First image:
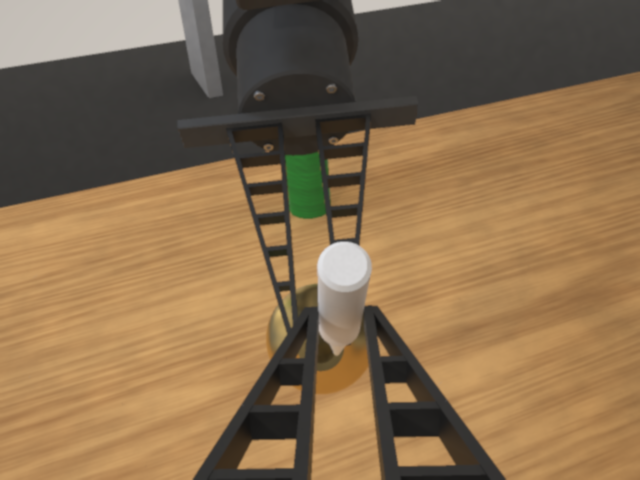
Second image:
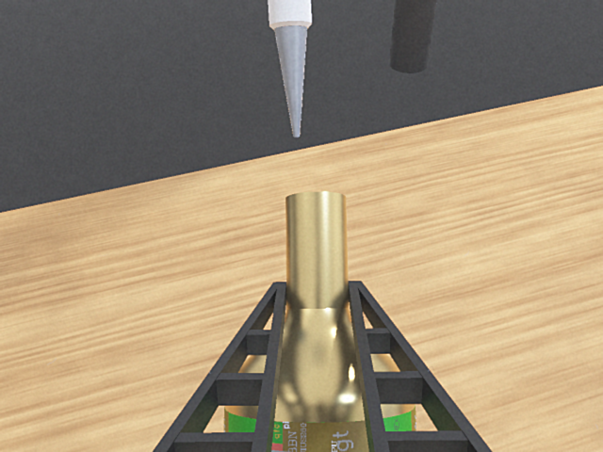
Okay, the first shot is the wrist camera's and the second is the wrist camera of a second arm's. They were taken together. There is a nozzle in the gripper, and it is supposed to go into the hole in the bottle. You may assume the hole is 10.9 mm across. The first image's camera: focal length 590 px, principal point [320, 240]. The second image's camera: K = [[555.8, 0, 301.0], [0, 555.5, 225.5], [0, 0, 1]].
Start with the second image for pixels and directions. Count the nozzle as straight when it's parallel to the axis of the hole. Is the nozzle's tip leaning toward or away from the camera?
It's leaning away from the camera.
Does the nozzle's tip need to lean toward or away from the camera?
It needs to lean toward the camera.
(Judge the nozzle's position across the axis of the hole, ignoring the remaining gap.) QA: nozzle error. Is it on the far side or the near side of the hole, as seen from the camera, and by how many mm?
Far side, 0.9 mm
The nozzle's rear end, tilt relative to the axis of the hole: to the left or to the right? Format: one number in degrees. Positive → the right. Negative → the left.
-2
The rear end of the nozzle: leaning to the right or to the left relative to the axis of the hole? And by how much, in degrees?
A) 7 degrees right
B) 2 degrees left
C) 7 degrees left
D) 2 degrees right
B
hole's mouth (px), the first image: [320, 347]
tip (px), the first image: [336, 352]
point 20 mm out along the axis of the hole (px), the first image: [320, 352]
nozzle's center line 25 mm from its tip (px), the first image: [338, 330]
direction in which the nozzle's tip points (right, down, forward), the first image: [0.00, 0.42, 0.91]
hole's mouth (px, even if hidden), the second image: [315, 197]
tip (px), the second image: [296, 136]
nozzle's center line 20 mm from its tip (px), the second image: [292, 61]
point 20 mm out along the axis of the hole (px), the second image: [314, 126]
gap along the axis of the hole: 17.4 mm
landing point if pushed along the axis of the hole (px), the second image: [297, 198]
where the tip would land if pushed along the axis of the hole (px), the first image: [335, 348]
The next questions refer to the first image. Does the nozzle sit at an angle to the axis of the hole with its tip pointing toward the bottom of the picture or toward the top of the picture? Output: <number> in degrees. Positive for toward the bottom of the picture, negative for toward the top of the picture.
+19
